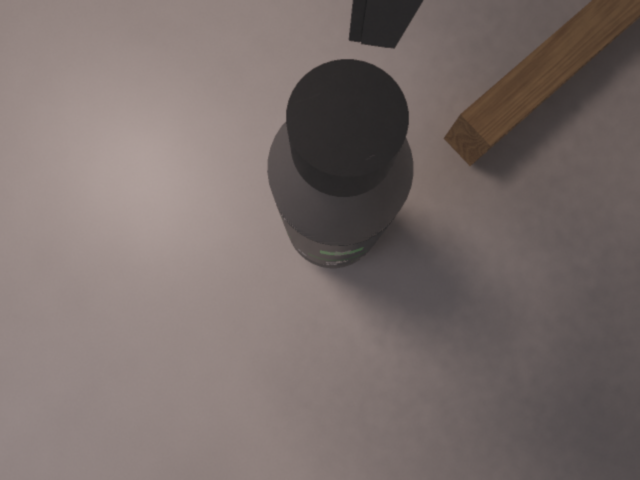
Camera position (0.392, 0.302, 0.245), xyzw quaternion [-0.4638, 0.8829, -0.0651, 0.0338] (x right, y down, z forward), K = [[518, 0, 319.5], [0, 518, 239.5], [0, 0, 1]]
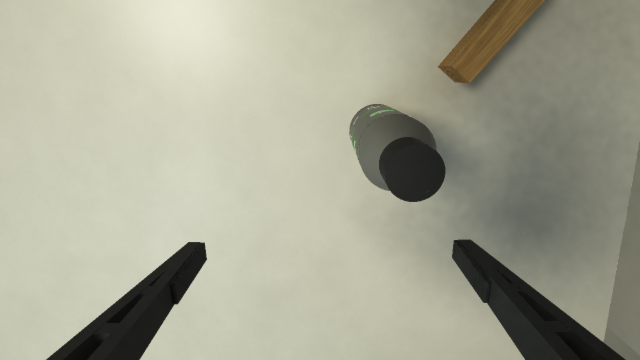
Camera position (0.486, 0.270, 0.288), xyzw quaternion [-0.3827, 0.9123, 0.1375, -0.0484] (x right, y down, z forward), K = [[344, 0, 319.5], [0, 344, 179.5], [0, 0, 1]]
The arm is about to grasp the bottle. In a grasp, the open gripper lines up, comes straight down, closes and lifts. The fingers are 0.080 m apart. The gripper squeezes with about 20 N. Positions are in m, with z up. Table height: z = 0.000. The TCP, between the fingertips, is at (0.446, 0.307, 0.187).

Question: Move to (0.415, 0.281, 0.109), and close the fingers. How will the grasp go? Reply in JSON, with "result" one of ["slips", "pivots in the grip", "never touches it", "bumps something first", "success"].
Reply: {"result": "slips"}
